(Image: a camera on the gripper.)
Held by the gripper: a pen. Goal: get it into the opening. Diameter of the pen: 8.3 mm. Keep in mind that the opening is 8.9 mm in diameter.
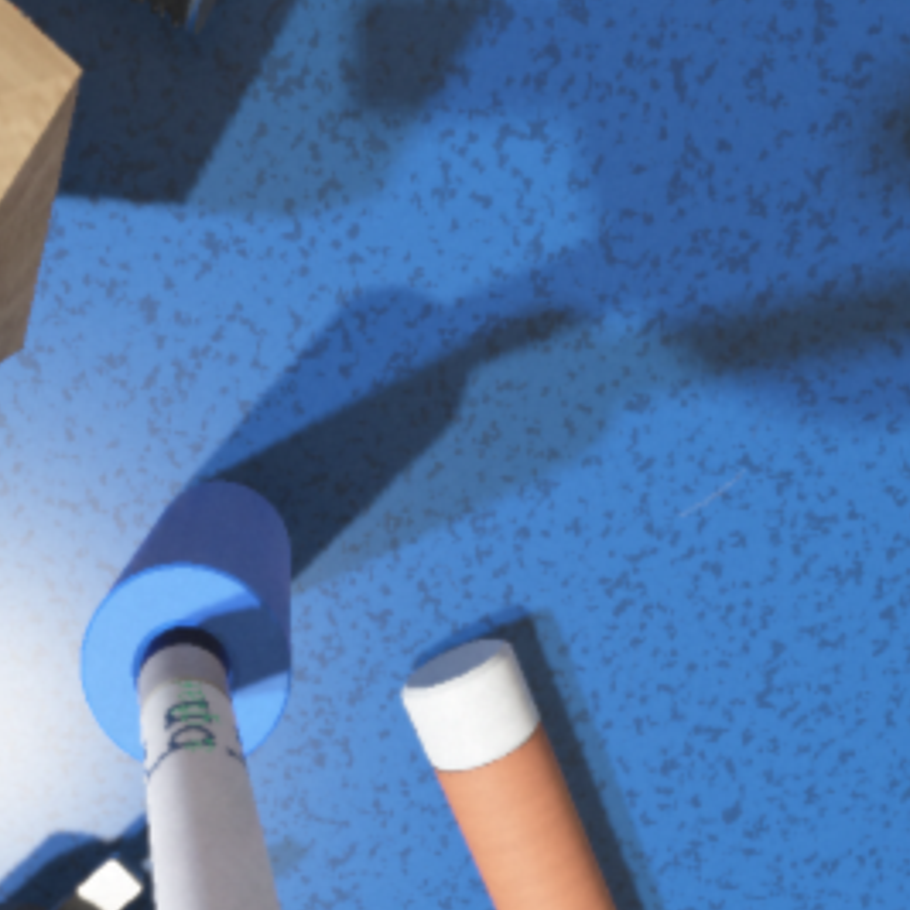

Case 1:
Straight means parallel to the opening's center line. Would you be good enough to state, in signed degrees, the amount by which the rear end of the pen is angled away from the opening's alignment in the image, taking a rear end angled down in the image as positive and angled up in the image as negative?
+9°
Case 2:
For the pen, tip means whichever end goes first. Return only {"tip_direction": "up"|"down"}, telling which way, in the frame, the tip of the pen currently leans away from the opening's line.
{"tip_direction": "up"}
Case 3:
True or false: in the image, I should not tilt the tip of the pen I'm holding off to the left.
True
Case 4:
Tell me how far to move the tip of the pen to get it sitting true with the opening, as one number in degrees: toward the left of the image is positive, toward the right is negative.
-8°
